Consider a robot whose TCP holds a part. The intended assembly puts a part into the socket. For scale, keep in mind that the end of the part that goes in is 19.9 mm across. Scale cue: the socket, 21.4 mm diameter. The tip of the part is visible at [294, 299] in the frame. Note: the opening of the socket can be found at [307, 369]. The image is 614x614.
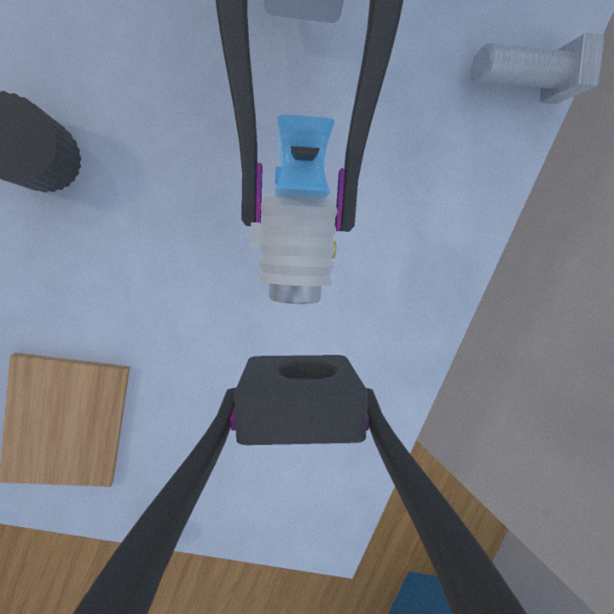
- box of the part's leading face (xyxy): [270, 296, 319, 303]
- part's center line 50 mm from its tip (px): [301, 160]
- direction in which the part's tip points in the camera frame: [-0.05, 0.98, 0.19]
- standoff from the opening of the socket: 25 mm
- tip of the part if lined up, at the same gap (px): [307, 301]
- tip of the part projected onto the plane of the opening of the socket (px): [295, 363]
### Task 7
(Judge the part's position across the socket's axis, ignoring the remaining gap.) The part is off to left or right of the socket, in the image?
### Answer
Left
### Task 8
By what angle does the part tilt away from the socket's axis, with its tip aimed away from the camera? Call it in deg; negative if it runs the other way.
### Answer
2
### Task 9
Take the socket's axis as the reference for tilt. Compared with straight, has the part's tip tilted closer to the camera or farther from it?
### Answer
Farther from the camera.
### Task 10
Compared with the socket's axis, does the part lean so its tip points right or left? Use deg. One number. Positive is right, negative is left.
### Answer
-3
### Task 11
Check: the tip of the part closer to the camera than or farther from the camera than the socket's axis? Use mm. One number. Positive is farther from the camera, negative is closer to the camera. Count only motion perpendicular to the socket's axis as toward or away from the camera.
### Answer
8
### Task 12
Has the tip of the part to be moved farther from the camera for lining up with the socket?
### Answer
no
